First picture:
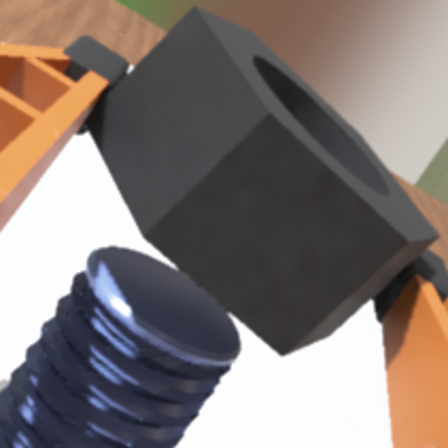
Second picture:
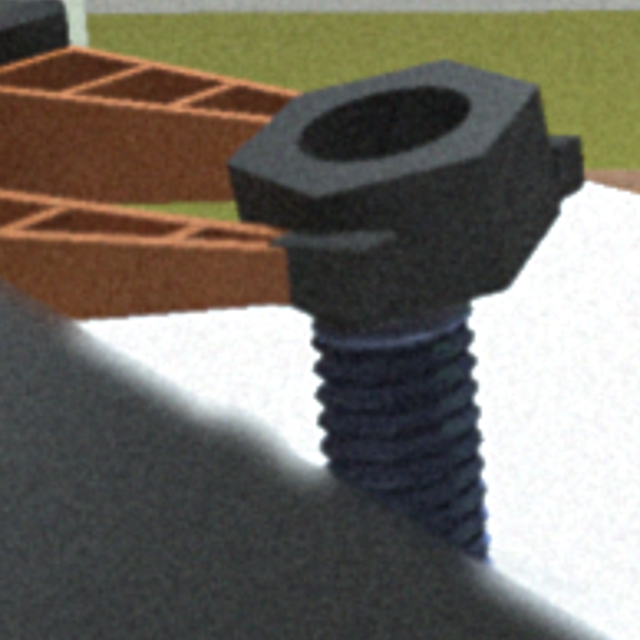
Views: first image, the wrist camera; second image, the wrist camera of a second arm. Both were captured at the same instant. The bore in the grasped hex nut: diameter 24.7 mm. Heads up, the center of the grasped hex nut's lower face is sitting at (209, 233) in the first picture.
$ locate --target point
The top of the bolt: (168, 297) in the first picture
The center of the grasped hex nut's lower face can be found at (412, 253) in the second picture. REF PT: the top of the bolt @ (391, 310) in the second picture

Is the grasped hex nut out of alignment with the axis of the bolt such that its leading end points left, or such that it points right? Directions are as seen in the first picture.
Left

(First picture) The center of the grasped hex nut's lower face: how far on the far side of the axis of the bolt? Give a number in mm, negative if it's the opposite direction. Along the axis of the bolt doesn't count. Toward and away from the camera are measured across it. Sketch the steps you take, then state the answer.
The first picture: leading end at (209, 233), bolt at (168, 297)
The second picture: leading end at (412, 253), bolt at (391, 310)
Let g be the gap along the axis, d the offset away from the first picture's camera, and s the offset to the right in the first picture
s ≈ -0.2 mm
In the first picture it looks 9.7 mm out along the axis: 0.94 g + 0.35 d = 9.7
In the second picture it looks 3.7 mm across the axis (right is positive): 0.76 d - 0.65 s = 3.7
Solving: g = 8.6 mm, d = 4.7 mm
=> +4.7
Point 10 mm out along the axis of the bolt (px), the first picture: (210, 234)
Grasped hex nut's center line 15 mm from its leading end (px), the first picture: (291, 154)
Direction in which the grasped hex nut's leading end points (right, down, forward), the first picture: [-0.70, 0.69, 0.19]
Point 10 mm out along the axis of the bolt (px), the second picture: (385, 241)
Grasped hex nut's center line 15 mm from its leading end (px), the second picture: (392, 158)
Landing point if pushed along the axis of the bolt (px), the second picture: (417, 312)
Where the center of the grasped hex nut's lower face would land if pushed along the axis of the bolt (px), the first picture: (174, 286)

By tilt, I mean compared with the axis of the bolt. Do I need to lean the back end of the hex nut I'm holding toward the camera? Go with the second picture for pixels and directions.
No.
